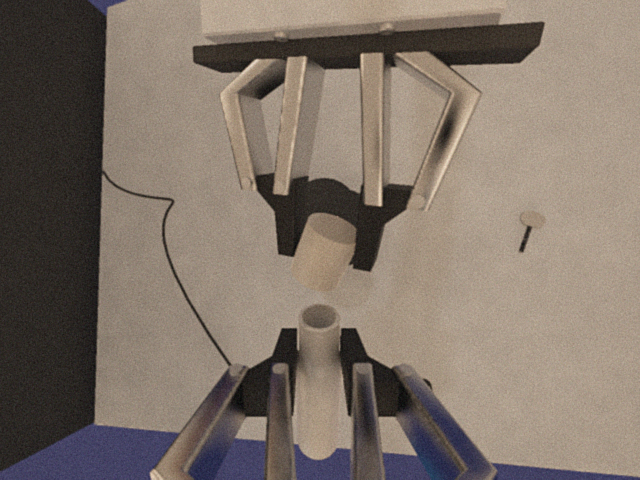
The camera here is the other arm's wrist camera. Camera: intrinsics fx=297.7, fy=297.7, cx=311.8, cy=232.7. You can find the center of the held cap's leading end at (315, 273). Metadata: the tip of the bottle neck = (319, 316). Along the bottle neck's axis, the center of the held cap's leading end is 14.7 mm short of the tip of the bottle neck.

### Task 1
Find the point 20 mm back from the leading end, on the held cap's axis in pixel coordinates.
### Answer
(331, 236)
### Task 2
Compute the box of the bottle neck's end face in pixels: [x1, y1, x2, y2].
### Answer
[298, 303, 340, 331]
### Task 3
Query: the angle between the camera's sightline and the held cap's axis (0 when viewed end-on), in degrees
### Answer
55°
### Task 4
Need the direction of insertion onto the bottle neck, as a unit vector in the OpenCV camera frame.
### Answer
[0.00, 0.91, 0.41]
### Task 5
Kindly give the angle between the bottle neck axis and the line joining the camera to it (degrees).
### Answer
50°
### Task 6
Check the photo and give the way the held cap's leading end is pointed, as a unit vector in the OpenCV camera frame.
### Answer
[-0.32, 0.82, 0.47]
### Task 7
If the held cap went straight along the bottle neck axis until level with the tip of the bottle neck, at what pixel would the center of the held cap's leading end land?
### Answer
(314, 301)
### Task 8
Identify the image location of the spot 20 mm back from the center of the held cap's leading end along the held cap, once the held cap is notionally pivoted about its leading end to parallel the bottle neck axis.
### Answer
(315, 231)
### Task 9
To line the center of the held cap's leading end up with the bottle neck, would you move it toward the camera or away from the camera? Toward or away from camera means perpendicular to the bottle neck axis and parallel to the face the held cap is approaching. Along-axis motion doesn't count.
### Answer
Toward
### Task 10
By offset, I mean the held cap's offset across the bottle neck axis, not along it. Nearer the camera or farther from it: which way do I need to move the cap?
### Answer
Nearer the camera.
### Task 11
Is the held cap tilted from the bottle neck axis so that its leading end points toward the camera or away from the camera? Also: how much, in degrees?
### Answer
Away, 5°
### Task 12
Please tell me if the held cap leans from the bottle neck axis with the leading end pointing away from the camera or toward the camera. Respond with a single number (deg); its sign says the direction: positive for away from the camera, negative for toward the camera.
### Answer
5
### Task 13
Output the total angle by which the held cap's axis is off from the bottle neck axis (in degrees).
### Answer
20°
